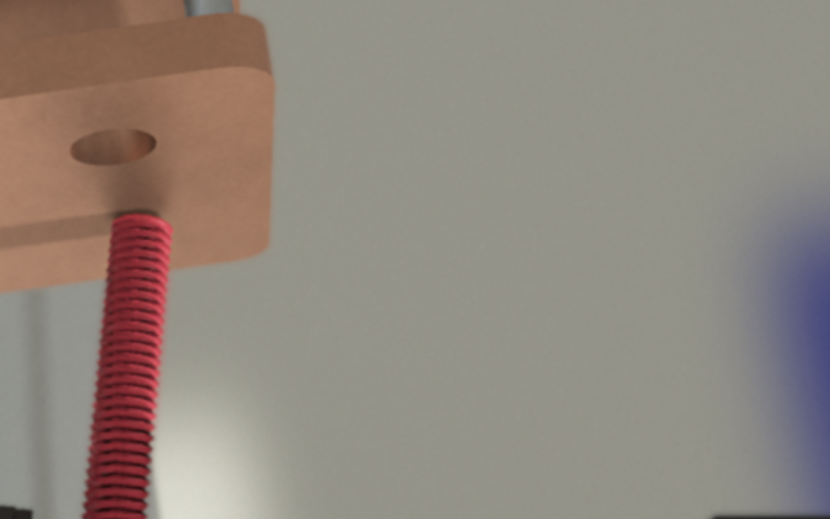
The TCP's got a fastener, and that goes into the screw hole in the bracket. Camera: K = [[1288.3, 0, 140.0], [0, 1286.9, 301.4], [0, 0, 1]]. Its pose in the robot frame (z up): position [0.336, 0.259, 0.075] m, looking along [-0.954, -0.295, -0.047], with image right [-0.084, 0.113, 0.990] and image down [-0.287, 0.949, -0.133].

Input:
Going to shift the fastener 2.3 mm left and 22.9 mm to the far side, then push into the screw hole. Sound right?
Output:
No. That move goes the wrong way. Tilt the fastener's rear end 11° right and 3° to the far side, pivoting on its tip. Shift the fastener 2.3 mm left and 22.9 mm to the near side. Then slide it straight in.
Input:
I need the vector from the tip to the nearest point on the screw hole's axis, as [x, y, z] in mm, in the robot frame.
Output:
[23.0, 0.0, -1.2]
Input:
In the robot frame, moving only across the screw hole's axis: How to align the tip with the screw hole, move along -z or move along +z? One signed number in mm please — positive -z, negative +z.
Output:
1.2
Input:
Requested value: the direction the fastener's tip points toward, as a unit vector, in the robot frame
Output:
[-0.07, -0.98, 0.19]
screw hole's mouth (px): [113, 147]
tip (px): [142, 226]
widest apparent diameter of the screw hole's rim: 87 px
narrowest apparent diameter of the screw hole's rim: 36 px
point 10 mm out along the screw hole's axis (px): [123, 233]
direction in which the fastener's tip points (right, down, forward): [0.09, -0.93, 0.35]
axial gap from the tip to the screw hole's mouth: 0.9 mm
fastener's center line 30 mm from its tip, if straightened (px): [170, 460]
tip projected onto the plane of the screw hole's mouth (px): [141, 219]
